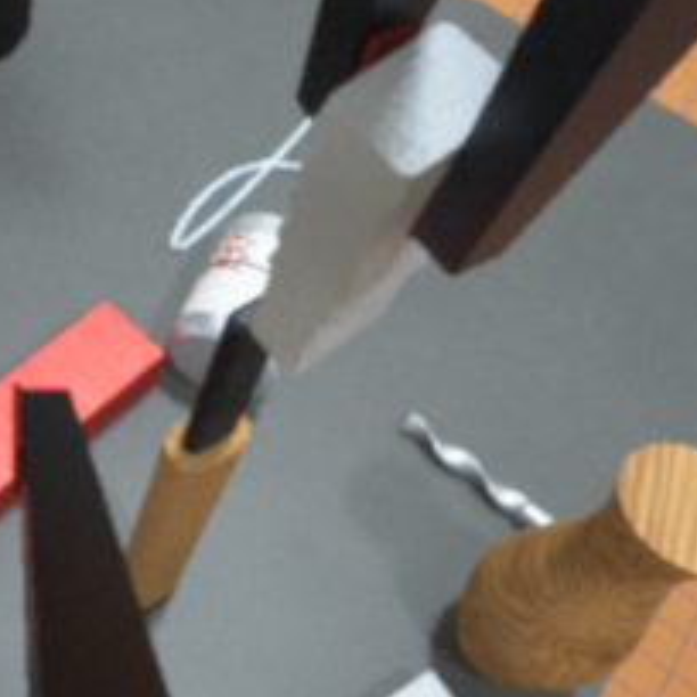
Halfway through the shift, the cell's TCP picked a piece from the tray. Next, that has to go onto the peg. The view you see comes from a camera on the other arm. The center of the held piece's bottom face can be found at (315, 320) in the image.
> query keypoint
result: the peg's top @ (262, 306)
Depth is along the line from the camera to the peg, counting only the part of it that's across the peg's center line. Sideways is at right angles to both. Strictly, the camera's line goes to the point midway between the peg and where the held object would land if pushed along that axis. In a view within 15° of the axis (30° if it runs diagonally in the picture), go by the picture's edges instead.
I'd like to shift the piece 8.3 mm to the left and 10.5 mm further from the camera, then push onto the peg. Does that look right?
No. Tilt the piece's upper end 12° further from the camera, pivoting on its leading end. Then make that move, and push it straight on.

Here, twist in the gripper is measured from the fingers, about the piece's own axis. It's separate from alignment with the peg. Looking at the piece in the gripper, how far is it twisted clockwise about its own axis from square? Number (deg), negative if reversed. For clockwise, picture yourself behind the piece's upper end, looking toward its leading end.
-7
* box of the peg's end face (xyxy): [236, 290, 287, 323]
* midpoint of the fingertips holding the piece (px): (388, 181)
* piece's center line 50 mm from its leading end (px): (398, 155)
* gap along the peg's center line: 17.1 mm
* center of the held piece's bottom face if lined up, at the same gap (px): (286, 249)
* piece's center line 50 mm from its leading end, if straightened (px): (431, 91)
